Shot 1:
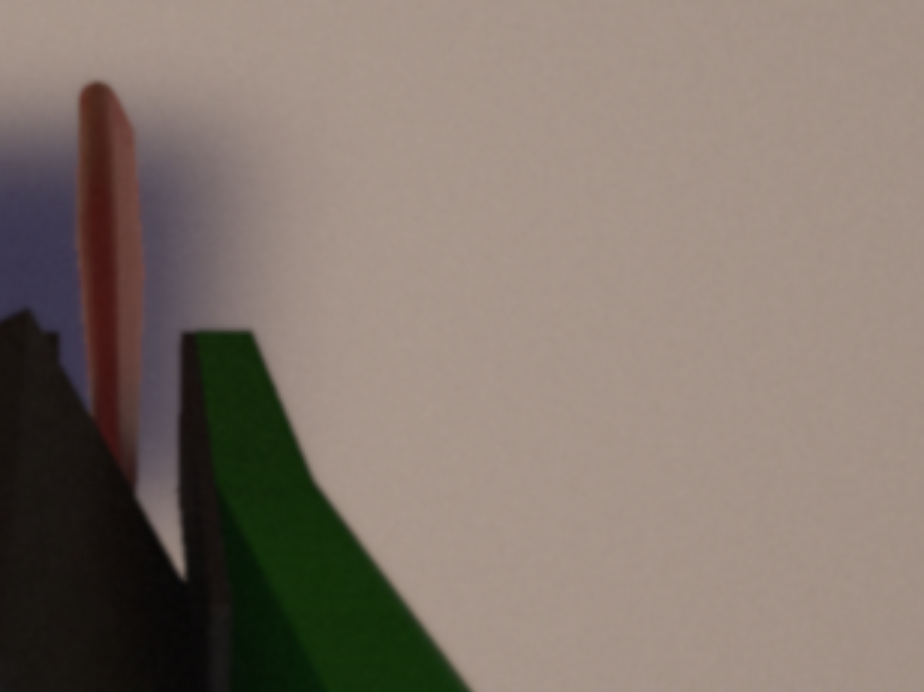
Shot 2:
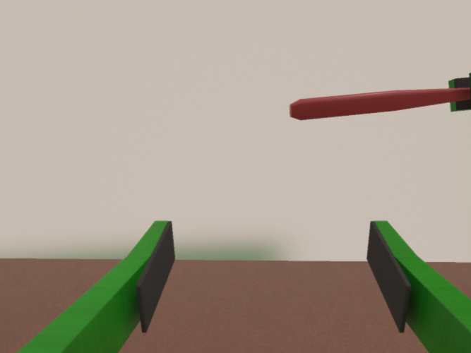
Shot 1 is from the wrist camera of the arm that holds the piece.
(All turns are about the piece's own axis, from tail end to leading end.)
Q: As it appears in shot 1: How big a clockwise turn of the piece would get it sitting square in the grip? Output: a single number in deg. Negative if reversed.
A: +26.9
